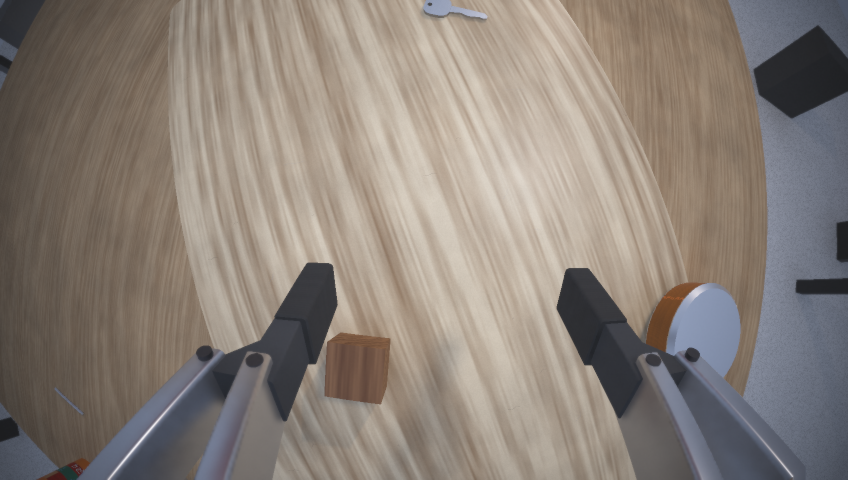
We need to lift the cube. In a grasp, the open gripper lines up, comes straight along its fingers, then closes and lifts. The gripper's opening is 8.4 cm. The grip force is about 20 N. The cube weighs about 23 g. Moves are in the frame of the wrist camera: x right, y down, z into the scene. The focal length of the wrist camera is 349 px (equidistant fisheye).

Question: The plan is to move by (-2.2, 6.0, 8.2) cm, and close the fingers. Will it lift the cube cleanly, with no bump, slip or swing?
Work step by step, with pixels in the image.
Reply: Open fingertips: (338, 361) and (471, 366)
Their height above the table: 1.3 cm
Way in: a finger hits the cube at (329, 396).
Answer: No.

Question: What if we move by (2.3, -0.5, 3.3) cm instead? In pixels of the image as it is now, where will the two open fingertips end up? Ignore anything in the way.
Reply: (403, 266) and (578, 269)

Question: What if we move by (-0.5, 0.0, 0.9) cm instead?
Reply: (328, 282) and (539, 286)
